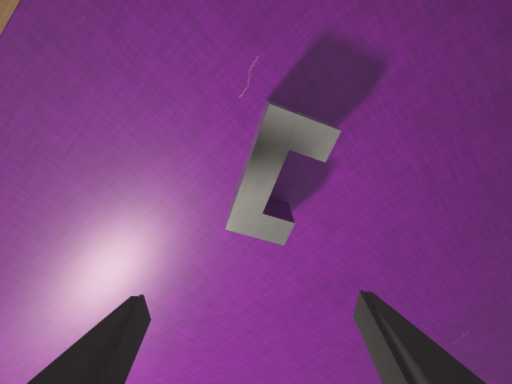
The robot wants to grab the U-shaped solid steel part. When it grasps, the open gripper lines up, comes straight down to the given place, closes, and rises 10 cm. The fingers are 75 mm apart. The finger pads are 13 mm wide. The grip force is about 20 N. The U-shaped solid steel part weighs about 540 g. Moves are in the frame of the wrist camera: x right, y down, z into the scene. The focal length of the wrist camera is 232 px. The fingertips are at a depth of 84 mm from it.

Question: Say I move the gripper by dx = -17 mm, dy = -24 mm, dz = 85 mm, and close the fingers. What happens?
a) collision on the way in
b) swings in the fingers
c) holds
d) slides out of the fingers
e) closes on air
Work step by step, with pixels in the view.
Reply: Open fingertips: (179, 215) and (282, 214)
Their height above the table: 10 mm
Way in: a finger hits the U-shaped solid steel part at (288, 237).
Answer: a
